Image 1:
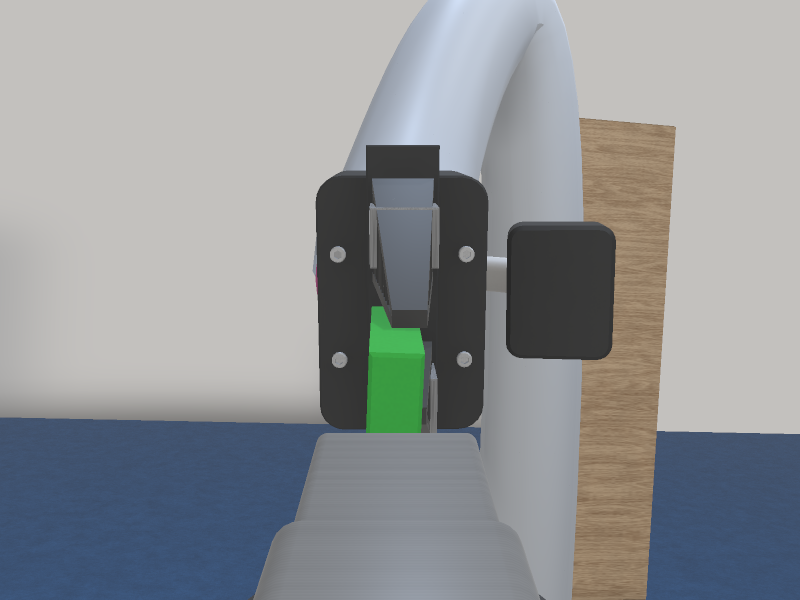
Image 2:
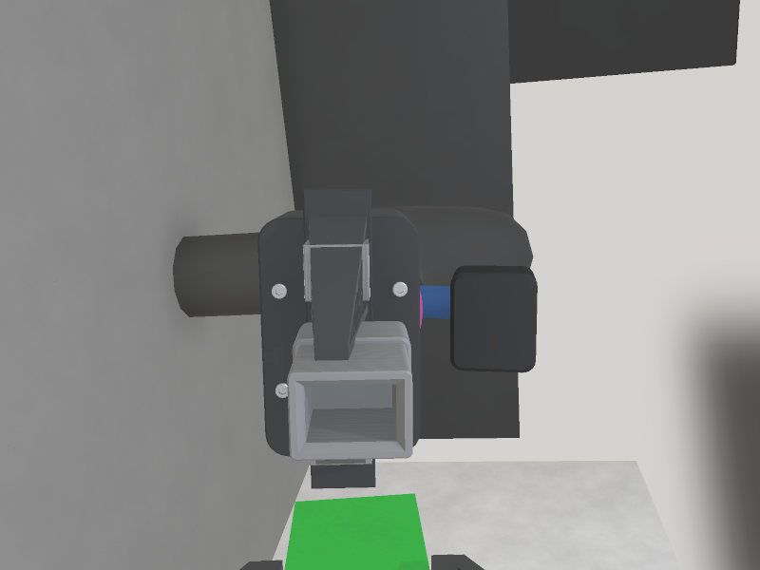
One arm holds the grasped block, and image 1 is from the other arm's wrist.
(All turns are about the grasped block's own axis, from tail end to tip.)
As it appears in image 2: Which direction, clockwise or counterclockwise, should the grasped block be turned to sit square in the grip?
clockwise
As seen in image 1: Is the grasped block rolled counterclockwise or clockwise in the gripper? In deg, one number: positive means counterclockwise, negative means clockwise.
-2
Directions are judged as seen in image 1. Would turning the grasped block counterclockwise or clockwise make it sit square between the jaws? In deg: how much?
counterclockwise, 2°
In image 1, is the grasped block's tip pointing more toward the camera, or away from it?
toward
